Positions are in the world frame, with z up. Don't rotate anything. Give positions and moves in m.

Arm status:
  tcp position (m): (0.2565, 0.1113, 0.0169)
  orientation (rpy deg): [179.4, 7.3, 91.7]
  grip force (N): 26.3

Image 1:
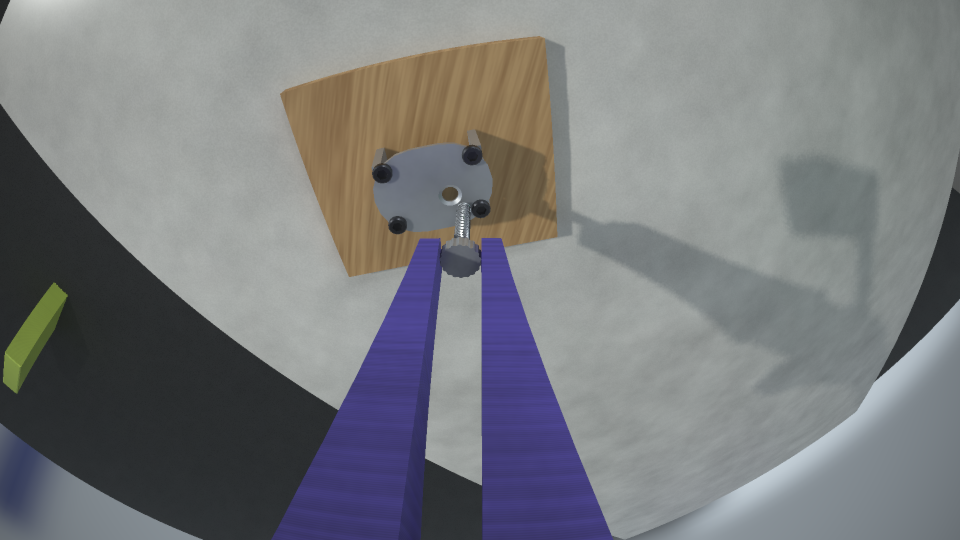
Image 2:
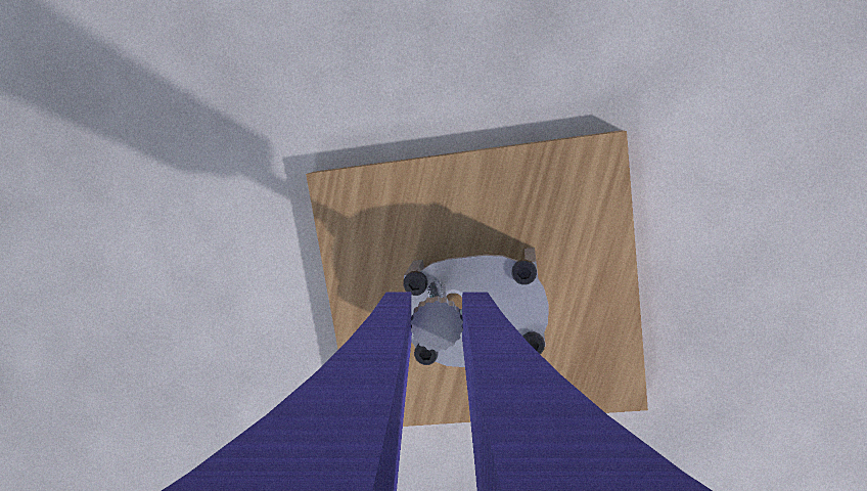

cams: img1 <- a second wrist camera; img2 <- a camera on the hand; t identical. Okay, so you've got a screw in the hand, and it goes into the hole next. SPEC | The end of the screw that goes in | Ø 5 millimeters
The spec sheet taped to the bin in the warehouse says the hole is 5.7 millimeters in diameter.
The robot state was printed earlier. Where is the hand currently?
(0.2565, 0.1113, 0.0169)
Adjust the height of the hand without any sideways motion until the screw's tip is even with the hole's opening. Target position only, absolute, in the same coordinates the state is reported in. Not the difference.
(0.2565, 0.1113, 0.0152)
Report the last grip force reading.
26.3 N
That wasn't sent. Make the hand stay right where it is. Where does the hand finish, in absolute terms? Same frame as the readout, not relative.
(0.2565, 0.1113, 0.0169)
